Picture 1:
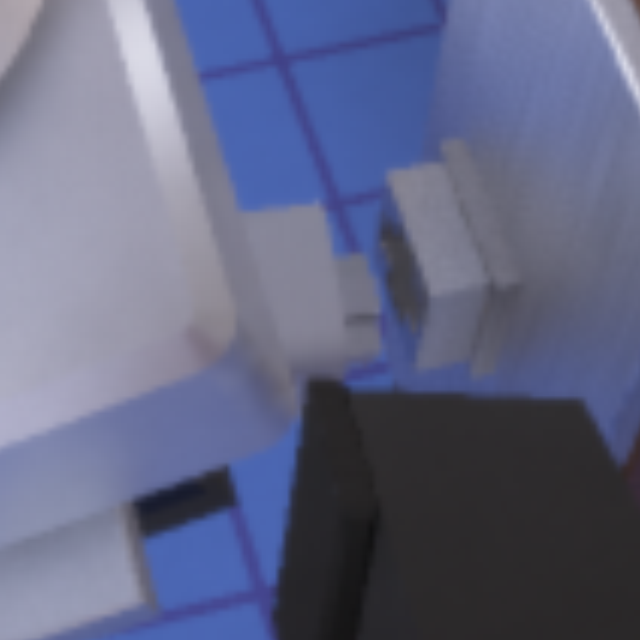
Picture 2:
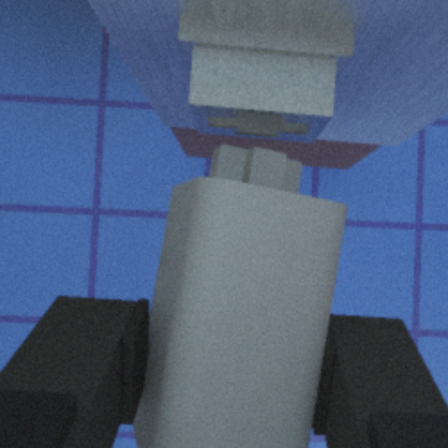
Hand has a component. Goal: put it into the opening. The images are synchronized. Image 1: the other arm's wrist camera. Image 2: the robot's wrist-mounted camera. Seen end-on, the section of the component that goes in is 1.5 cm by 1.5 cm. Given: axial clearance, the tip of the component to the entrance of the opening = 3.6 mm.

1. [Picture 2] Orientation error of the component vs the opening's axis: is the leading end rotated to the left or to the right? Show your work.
Leading end at (258, 154)
50 mm back along its center line: (209, 438)
If it were straight, that would be at (236, 441)
The difference has a component of 27.0 px to the left
At about 5.79 px/mm, that's 27.0 / 5.79 = 4.7 mm
Its tail end leans asin(4.7 / 50) = 5° that way, so its leading end points to the right
=> Right
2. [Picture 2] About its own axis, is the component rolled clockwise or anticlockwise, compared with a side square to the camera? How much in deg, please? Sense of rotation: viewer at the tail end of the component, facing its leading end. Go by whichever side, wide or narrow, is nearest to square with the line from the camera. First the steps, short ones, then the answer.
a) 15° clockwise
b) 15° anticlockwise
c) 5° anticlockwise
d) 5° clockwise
Across its leading end, its midline runs from (219, 146) to (295, 163)
Square to the camera, that would run from (218, 147) to (297, 161)
So it's rolled about 15° clockwise
=> a
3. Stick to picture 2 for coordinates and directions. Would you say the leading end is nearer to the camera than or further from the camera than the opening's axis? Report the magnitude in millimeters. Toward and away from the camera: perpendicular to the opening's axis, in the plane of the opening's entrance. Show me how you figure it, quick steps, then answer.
Picture 2: leading end at (258, 154), opening at (258, 125)
Picture 1: leading end at (371, 308), opening at (399, 274)
Let g be the gap along the axis, d the offset away from picture 2's camera, and s the offset to the right in picture 2
s ≈ 0.3 mm
In picture 2 it looks 5.1 mm out along the axis: 0.98 g + 0.21 d = 5.1
In picture 1 it looks 4.0 mm across the axis (down is positive): 0.52 d + 0.85 s = 4.0
Solving: g = 3.7 mm, d = 7.2 mm
=> Further, 7.2 mm
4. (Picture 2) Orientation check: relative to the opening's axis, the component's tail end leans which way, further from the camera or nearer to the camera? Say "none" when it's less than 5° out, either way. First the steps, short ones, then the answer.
Leading end at (258, 154)
50 mm back along its center line: (209, 438)
If it were straight, that would be at (236, 441)
The difference has a component of 0.1 px nearer to the camera
At about 1.99 px/mm, that's 0.1 / 1.99 = 0.1 mm
Its tail end leans asin(0.1 / 50) = 0° that way
=> none
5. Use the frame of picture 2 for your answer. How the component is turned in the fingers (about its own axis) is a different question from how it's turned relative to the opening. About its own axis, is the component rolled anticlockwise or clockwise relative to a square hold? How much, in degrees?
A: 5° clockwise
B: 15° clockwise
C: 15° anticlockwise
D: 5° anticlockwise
B
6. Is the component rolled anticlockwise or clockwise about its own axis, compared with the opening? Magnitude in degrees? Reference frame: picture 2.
Clockwise, 15°
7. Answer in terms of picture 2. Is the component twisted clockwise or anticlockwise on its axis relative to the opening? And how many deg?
Clockwise, 15°
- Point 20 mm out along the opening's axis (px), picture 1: (264, 301)
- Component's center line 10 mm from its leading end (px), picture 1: (304, 316)
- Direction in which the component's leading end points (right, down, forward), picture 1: [0.99, -0.11, 0.07]
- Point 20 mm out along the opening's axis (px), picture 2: (249, 247)
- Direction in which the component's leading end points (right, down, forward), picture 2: [0.17, -0.98, 0.05]
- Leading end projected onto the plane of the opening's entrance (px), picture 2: (259, 134)
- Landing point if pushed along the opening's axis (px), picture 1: (395, 303)
